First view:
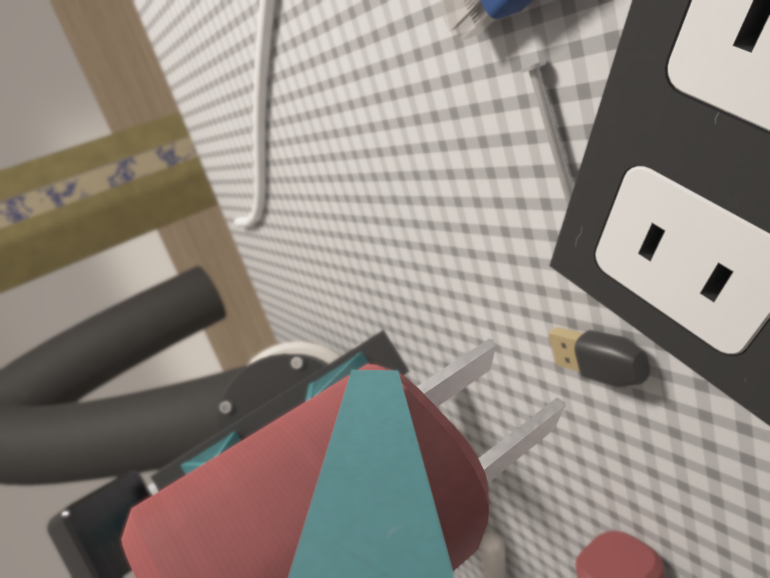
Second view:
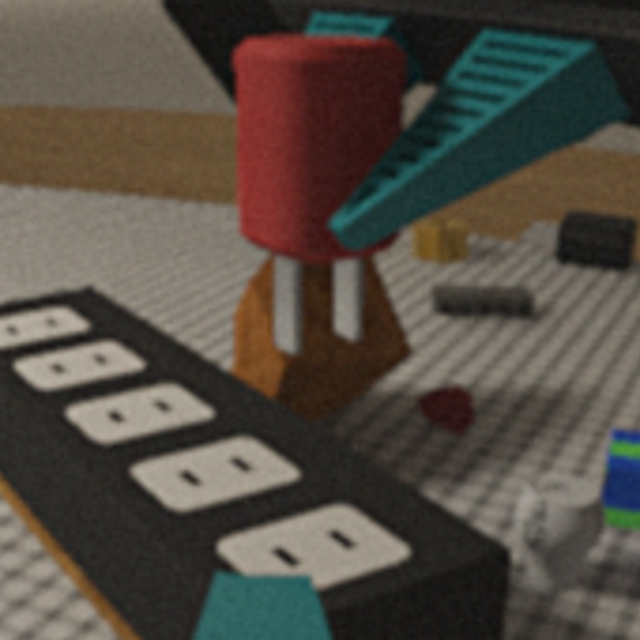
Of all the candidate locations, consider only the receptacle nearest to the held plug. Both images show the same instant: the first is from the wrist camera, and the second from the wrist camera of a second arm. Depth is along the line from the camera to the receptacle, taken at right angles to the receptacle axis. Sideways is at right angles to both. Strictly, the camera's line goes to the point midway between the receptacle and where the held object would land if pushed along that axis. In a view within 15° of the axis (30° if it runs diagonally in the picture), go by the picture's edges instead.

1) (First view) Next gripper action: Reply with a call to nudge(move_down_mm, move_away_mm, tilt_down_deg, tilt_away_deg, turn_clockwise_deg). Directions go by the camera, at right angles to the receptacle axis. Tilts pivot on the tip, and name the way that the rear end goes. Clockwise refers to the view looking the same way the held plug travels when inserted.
nudge(-0.4, 0.5, 0, 0, 0)
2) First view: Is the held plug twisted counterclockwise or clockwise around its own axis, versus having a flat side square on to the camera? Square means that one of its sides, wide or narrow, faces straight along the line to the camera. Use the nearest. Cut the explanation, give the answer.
Counterclockwise
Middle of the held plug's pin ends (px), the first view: (523, 381)
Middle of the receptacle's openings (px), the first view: (682, 261)
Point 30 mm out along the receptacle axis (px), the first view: (570, 343)
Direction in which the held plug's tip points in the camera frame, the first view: [0.79, -0.43, 0.43]
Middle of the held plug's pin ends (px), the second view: (318, 343)
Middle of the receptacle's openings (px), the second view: (314, 548)
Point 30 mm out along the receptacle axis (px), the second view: (316, 403)
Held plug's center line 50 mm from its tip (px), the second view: (320, 57)
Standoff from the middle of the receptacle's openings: 41 mm
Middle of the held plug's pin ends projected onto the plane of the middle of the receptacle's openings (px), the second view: (315, 546)
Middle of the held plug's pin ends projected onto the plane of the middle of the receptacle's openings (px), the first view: (685, 262)
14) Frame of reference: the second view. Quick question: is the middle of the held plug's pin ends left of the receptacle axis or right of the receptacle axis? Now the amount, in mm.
0 mm
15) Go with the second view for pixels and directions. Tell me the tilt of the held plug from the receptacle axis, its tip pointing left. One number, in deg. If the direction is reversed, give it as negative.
0
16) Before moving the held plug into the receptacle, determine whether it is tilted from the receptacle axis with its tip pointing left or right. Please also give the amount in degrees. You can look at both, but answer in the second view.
0°
